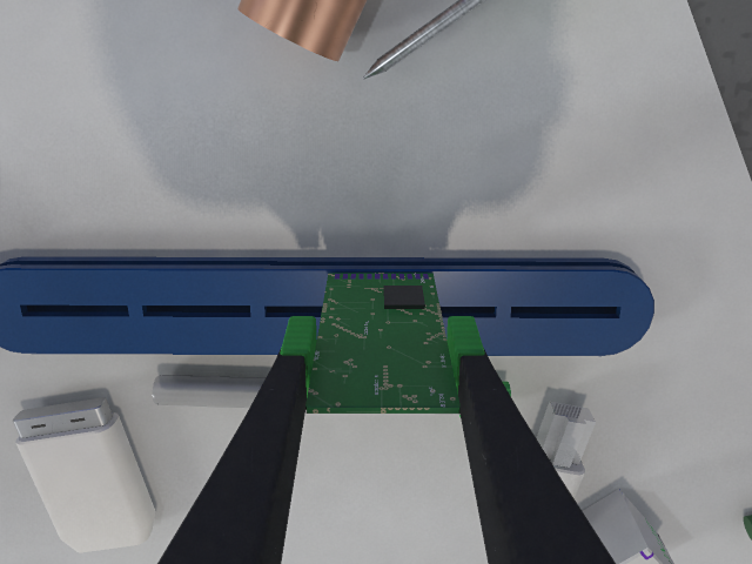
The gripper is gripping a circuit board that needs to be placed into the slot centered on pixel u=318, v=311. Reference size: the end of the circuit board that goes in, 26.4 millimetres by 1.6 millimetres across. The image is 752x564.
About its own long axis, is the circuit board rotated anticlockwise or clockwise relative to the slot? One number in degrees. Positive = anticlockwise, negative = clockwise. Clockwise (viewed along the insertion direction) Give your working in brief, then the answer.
Across its tip, its midline runs from [328, 275] to [433, 275]
Matched to the slot, that would run from [328, 276] to [433, 275]
So it's rolled about 0°
Answer: 0

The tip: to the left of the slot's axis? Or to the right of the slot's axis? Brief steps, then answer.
Tip at [380, 275], slot at [318, 311]
Gap along the axis ≈ 0.3 mm
Pushed straight in, it lands at [380, 275]
Its miss has a component of 56.6 px to the right
Scale that way ≈ 3.92 px/mm
Offset = 56.6 / 3.92 = 14.4 mm
Answer: right

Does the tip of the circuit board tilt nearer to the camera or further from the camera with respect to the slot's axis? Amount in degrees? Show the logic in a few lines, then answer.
Tip at [380, 275]
50 mm back along its center line: [382, 383]
If it were straight, that would be at [378, 376]
The difference has a component of 6.5 px further from the camera
At about 4.8 px/mm, that's 6.5 / 4.8 = 1.4 mm
Its tail end leans asin(1.4 / 50) = 2° that way, so its tip points nearer to the camera
Answer: 2° nearer

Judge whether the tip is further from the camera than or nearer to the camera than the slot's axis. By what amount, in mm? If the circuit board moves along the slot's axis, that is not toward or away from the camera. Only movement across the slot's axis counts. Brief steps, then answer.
Tip at [380, 275], slot at [318, 311]
Gap along the axis ≈ 0.3 mm
Pushed straight in, it lands at [380, 275]
Its miss has a component of 43.8 px nearer to the camera
Scale that way ≈ 3.6 px/mm
Offset = 43.8 / 3.6 = 12.2 mm
Answer: 12.2 mm nearer

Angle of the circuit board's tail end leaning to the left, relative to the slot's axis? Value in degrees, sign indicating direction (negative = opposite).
-1

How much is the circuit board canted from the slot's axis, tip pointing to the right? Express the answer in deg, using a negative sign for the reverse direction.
-1
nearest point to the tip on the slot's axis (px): [318, 312]
